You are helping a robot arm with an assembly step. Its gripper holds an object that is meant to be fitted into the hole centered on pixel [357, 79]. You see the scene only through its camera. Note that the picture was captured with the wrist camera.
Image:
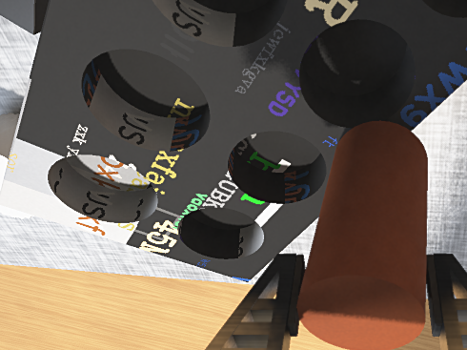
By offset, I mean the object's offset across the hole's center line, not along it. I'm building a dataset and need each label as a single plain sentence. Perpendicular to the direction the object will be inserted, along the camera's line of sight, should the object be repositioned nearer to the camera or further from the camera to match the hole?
It should be repositioned nearer to the camera.

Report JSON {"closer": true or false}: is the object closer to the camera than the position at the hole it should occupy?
{"closer": false}

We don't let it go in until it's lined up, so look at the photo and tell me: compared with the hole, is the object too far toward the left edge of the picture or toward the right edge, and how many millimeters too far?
Toward the right edge, 2.6 mm

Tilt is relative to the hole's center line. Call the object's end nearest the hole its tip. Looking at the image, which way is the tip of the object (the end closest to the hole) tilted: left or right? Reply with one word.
right

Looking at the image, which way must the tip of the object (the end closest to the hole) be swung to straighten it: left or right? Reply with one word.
left

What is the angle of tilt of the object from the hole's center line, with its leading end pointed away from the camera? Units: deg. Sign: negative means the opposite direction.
+9.6
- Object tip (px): [380, 164]
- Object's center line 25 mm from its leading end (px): [373, 221]
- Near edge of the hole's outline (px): [347, 20]
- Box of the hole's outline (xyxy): [299, 19, 415, 128]
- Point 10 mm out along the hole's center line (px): [361, 105]
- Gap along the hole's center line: 4.4 mm
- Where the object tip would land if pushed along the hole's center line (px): [379, 154]
